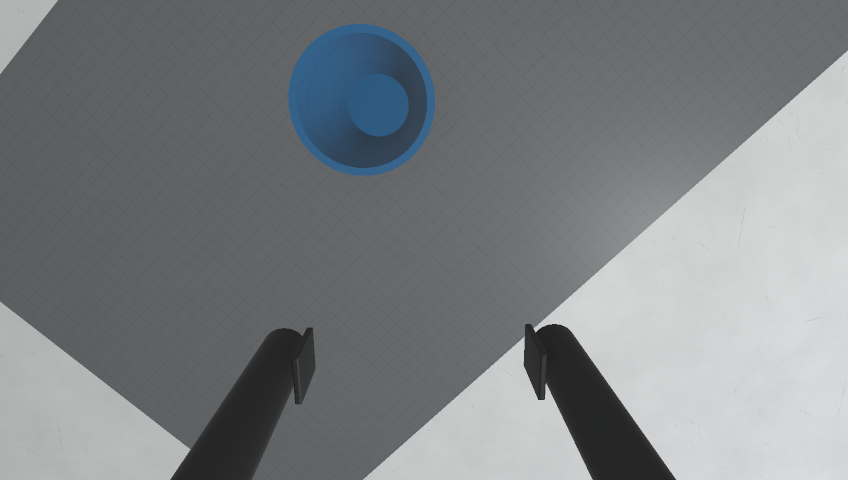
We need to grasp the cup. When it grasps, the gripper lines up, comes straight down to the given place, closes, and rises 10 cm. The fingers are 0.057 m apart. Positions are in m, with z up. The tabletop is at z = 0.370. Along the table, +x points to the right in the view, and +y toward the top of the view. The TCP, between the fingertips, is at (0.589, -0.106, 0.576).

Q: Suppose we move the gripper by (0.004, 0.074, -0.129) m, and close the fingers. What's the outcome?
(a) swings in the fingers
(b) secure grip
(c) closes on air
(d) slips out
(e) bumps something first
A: b

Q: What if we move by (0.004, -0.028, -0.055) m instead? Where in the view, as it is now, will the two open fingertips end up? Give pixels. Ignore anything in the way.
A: (356, 352) and (503, 349)

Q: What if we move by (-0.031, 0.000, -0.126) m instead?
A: (302, 237) and (414, 236)

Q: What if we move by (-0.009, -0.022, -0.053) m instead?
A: (321, 339) and (470, 336)

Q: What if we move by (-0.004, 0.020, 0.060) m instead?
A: (203, 404) and (589, 397)

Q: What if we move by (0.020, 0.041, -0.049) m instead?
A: (394, 175) and (559, 174)

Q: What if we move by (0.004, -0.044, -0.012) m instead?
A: (341, 458) and (523, 455)

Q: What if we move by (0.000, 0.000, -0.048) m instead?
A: (340, 288) and (497, 286)

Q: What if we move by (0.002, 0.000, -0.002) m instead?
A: (323, 345) and (531, 342)
